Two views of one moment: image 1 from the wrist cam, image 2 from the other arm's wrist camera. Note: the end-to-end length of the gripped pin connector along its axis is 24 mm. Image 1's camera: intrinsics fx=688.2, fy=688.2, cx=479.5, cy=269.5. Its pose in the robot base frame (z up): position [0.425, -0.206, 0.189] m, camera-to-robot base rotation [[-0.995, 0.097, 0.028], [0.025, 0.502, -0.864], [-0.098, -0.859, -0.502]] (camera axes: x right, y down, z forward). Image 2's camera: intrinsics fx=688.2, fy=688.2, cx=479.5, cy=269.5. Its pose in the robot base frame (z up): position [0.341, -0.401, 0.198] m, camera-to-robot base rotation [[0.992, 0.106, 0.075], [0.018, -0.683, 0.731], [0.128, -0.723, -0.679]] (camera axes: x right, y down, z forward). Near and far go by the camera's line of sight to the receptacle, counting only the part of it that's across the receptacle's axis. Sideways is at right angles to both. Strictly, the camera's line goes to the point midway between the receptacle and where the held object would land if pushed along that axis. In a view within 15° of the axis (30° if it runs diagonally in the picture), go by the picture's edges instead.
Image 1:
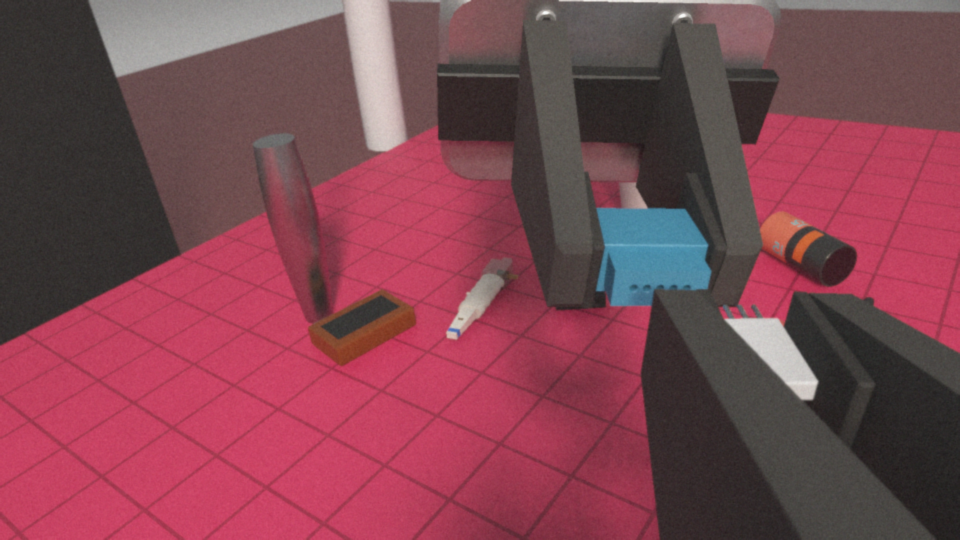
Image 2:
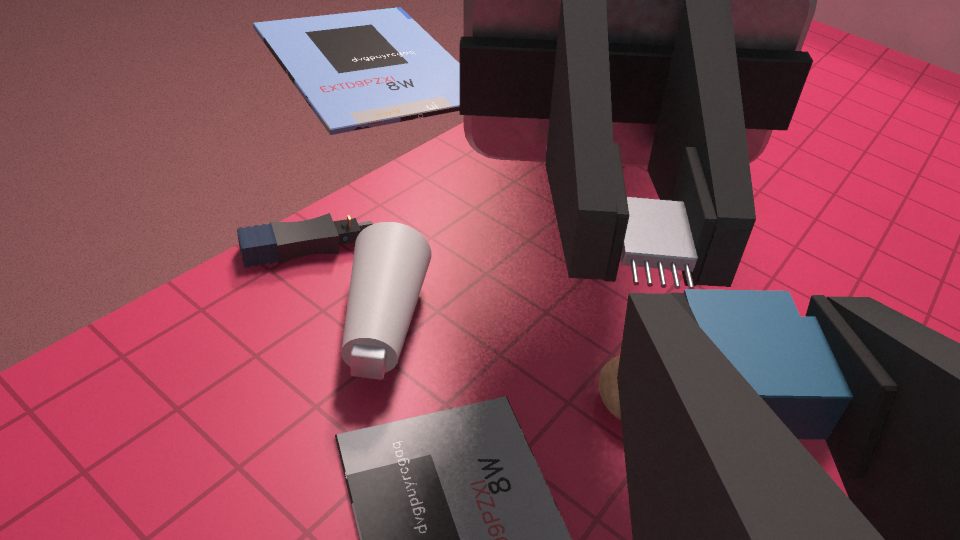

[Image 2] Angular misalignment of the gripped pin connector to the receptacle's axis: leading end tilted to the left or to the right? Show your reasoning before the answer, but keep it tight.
Leading end at (663, 286)
20 mm back along its center line: (651, 217)
If it were straight, that would be at (646, 218)
The difference has a component of 5.1 px to the right
At about 5.04 px/mm, that's 5.1 / 5.04 = 1.0 mm
Its back end leans asin(1.0 / 20) = 3° that way, so its leading end points to the left
Answer: left
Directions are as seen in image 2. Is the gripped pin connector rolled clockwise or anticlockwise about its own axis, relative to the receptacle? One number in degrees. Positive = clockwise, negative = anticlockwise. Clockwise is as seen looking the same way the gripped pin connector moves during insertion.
-3
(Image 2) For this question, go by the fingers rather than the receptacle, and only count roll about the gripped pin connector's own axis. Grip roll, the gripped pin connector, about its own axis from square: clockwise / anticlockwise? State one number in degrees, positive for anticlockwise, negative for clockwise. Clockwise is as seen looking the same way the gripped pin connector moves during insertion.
3
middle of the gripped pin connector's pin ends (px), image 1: (725, 306)
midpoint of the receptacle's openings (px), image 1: (660, 288)
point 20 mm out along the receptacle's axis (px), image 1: (690, 353)
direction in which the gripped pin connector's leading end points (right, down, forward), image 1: [0.02, -0.50, 0.87]
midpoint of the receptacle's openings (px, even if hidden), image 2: (731, 305)
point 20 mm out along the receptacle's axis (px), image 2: (705, 234)
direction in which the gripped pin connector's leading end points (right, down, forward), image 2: [-0.06, 0.69, -0.72]
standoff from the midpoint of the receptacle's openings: 5.3 mm
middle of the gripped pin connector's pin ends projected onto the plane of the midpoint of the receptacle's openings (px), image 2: (669, 306)
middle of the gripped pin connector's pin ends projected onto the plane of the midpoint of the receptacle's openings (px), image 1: (716, 291)
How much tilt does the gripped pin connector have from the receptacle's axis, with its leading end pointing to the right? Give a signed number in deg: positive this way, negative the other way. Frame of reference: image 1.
2
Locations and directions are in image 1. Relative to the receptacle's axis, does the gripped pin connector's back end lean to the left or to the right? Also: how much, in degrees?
2 degrees left
